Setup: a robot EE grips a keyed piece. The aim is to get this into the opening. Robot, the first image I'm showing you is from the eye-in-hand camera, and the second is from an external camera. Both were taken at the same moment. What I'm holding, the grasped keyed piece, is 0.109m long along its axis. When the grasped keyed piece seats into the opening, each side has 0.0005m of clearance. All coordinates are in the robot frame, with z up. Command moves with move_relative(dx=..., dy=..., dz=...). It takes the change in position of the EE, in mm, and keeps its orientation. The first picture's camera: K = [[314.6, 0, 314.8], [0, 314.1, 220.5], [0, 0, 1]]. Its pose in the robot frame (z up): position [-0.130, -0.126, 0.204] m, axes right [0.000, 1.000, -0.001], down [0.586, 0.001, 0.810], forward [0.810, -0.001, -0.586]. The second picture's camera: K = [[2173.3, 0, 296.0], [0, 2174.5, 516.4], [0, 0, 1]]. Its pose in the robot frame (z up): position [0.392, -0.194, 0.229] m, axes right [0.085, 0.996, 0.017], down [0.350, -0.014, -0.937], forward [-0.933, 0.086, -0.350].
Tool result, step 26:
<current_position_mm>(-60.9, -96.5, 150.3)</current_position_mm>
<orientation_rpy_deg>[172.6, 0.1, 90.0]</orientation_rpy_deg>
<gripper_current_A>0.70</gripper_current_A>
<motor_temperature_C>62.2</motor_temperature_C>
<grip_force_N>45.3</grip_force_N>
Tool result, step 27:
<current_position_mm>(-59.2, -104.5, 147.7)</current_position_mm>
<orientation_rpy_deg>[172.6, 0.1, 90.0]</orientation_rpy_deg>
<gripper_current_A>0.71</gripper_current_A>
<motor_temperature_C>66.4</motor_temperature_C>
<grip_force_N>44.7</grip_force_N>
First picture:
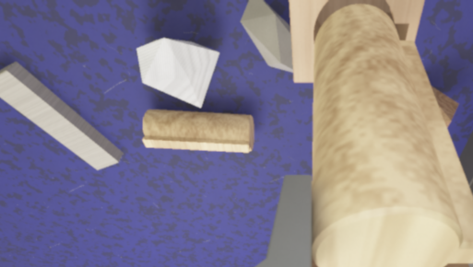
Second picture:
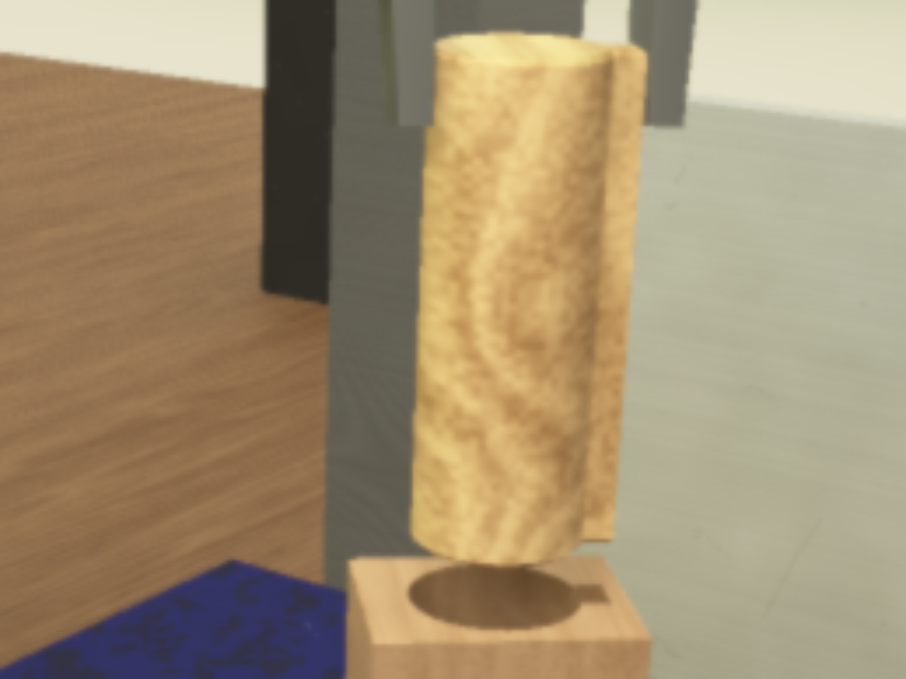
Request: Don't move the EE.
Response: move_relative(dx=0.0, dy=0.0, dz=0.0)
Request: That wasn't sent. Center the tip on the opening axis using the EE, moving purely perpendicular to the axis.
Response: move_relative(dx=-0.2, dy=0.2, dz=0.0)
